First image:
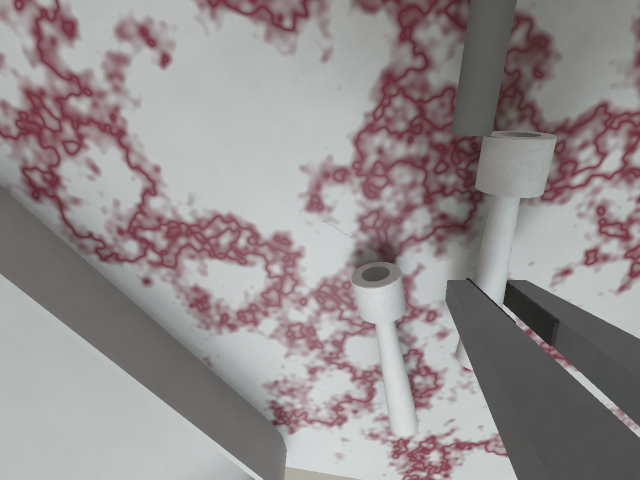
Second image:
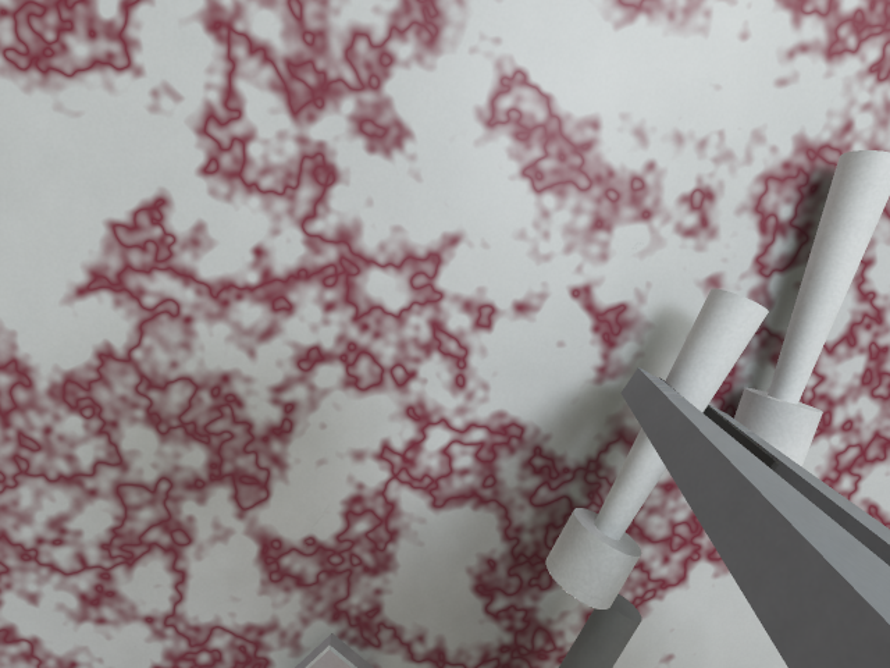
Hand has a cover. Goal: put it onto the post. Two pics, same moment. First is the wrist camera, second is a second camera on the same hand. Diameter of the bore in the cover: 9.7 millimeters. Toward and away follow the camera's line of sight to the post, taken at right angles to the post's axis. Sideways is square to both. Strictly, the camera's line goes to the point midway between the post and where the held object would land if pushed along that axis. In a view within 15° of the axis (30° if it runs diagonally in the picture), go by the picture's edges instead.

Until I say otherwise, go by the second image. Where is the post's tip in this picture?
[623, 605]
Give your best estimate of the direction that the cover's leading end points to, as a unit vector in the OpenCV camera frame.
[-0.44, 0.89, 0.12]
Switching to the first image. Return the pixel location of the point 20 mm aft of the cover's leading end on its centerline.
[504, 208]
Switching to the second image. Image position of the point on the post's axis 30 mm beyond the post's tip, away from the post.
[688, 498]
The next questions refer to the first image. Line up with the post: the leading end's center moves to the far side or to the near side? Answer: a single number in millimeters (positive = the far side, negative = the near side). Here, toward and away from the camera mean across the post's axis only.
-6
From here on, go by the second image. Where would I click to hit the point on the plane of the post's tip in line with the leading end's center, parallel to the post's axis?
[576, 583]
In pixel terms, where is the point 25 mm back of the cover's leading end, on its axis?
[629, 491]
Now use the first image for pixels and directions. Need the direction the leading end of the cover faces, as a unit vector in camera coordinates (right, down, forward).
[-0.02, -0.92, -0.40]
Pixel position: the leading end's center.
[519, 134]
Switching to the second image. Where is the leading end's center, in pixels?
[577, 582]
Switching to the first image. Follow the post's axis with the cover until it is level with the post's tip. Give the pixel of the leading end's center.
[519, 133]
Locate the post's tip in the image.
[471, 133]
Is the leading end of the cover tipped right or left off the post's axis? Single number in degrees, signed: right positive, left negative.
-1
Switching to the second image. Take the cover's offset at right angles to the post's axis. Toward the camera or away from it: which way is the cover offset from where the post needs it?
Toward
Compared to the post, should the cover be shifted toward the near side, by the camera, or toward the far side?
Toward the far side, 7 mm.
